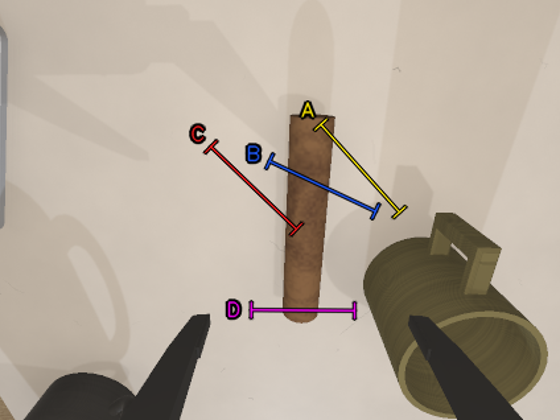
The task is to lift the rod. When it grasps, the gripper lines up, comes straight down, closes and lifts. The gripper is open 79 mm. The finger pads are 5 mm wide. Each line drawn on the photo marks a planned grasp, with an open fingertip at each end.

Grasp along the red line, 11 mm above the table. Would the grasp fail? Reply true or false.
true
